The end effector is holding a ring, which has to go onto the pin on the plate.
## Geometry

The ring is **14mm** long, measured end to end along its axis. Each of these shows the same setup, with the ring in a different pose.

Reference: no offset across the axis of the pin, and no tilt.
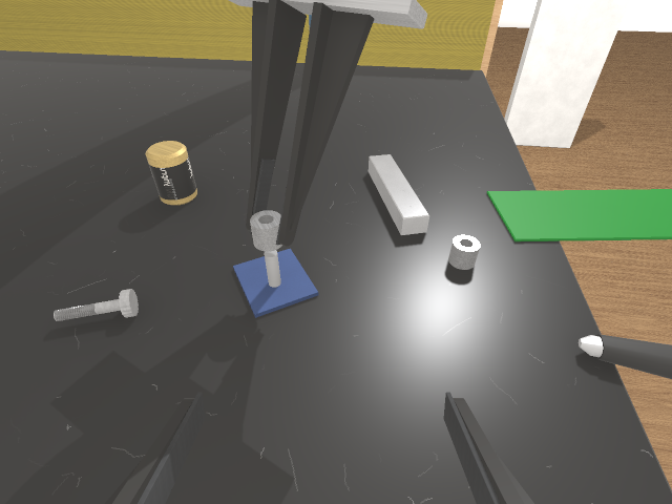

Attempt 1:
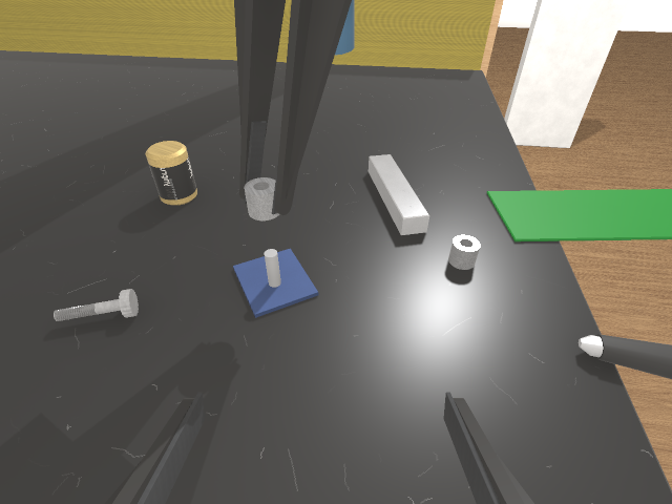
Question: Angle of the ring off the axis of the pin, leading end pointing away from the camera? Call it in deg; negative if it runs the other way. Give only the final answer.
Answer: -0.3
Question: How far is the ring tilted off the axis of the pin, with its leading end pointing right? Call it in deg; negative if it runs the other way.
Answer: 0.1
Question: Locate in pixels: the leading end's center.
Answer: (265, 211)
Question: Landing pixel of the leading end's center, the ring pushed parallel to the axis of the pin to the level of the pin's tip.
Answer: (270, 253)
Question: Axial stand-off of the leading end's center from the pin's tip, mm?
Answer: 26 mm

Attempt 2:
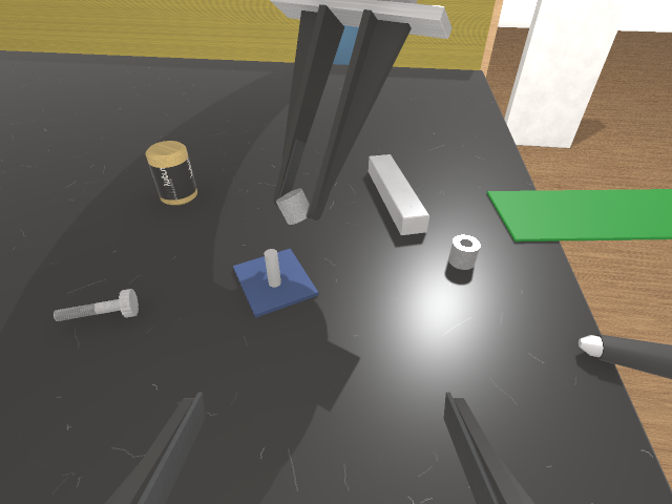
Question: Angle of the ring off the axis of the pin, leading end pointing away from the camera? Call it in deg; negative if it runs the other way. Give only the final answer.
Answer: -21.3
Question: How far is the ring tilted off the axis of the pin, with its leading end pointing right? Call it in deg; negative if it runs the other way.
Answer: 21.9
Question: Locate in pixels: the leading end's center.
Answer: (300, 217)
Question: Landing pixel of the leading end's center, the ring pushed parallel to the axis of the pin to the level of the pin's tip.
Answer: (301, 227)
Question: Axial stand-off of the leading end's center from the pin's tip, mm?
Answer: 7 mm

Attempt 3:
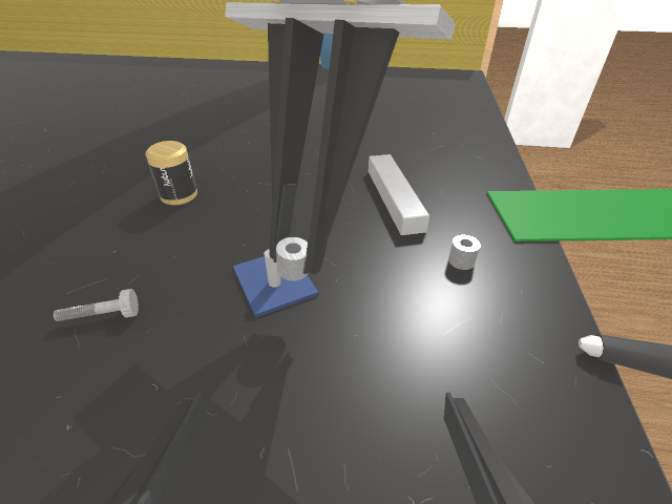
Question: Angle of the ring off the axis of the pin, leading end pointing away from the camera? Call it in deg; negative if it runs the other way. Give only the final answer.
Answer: 3.5
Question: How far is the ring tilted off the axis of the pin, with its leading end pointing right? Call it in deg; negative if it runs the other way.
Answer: -4.1
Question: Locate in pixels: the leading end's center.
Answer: (293, 269)
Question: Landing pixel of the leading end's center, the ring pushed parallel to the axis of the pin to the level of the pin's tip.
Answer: (293, 274)
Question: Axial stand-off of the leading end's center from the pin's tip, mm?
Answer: 3 mm
